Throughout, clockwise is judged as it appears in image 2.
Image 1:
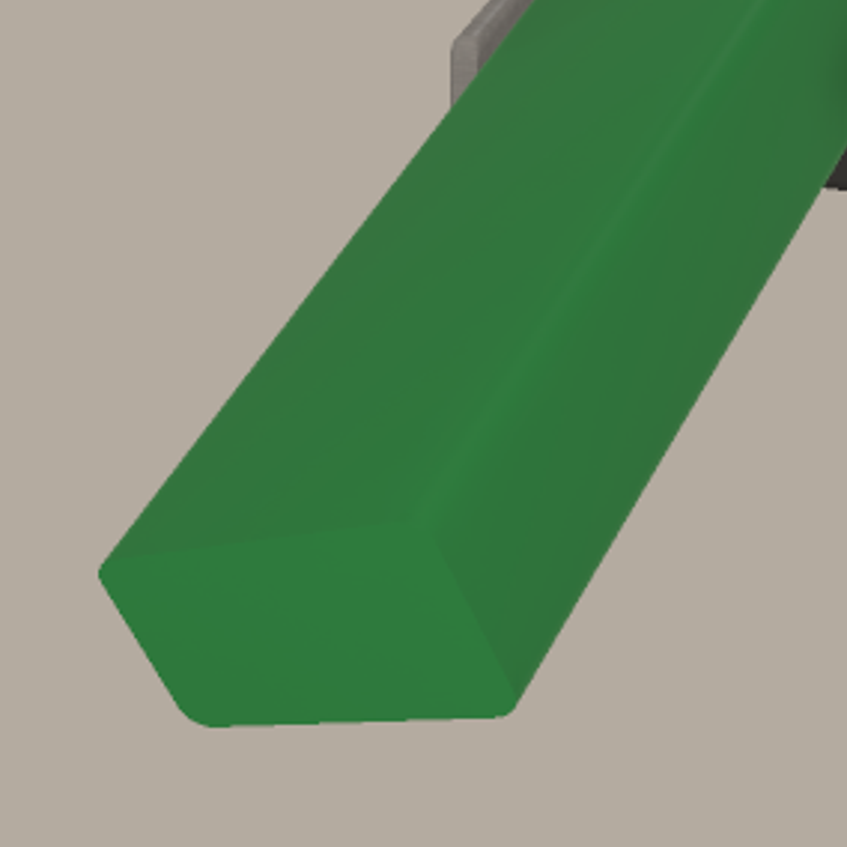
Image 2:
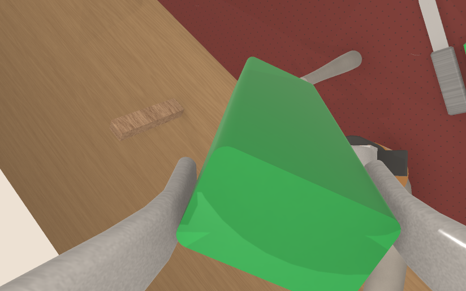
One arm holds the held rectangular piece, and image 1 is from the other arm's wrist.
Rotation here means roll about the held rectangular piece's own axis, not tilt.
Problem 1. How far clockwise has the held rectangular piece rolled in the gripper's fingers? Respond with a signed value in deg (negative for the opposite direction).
24
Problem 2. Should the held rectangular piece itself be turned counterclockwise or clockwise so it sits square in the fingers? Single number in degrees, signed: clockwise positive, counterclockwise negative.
-24
